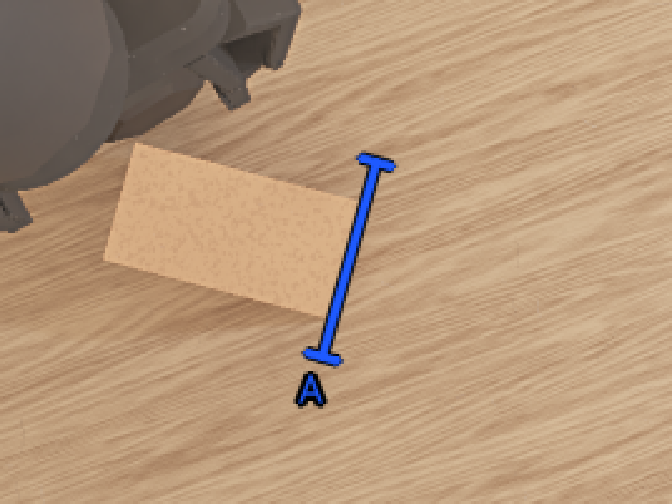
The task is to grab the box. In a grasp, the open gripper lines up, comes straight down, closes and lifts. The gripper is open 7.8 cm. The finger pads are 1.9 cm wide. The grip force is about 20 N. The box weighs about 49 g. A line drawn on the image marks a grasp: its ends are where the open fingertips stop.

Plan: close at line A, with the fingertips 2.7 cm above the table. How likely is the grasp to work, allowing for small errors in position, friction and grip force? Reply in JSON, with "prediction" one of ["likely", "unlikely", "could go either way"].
{"prediction": "likely"}
